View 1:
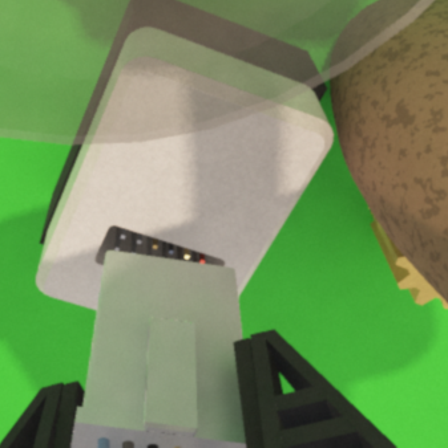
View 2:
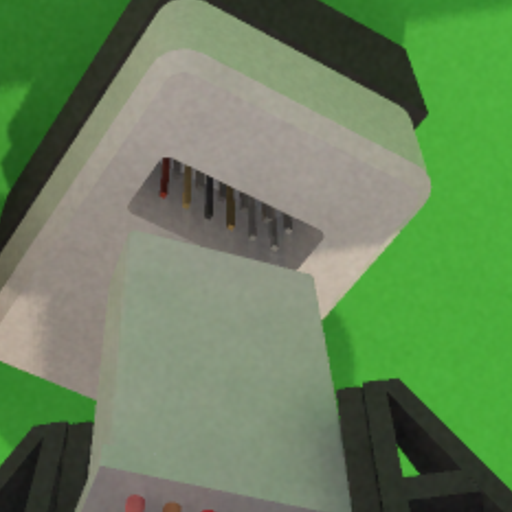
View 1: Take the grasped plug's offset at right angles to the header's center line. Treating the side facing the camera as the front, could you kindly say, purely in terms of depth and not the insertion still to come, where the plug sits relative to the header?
In front of it
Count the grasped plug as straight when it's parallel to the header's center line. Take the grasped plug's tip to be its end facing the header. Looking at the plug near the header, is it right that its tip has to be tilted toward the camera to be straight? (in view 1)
No
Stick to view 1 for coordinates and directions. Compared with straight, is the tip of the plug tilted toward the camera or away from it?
The tip is tilted 2° toward the camera.
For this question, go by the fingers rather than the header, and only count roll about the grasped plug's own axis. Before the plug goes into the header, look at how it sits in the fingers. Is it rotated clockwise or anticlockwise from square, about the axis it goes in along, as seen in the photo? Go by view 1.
It's rotated clockwise from square.
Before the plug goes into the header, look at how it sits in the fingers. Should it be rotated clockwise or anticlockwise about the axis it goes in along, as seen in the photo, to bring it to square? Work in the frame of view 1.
It should be rotated anticlockwise.
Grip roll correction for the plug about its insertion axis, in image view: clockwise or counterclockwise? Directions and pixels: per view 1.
counterclockwise
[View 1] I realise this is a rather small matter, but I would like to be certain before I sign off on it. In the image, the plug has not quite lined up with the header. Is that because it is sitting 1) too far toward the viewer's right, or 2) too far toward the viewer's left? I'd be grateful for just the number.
1
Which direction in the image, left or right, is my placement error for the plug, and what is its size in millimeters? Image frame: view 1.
Right, 1.2 mm
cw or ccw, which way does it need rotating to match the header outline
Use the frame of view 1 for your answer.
cw
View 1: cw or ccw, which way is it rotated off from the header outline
ccw
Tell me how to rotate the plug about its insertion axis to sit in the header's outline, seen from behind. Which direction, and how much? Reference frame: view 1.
Clockwise, 12 degrees
